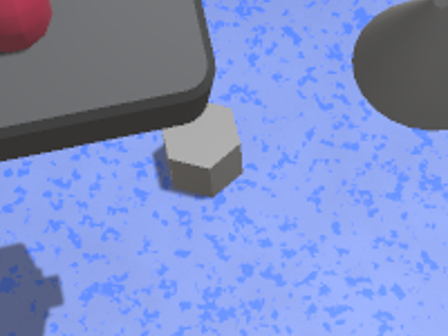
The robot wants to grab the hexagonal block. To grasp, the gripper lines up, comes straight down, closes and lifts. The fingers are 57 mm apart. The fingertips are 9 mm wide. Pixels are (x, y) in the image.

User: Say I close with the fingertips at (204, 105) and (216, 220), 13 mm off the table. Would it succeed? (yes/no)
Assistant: yes
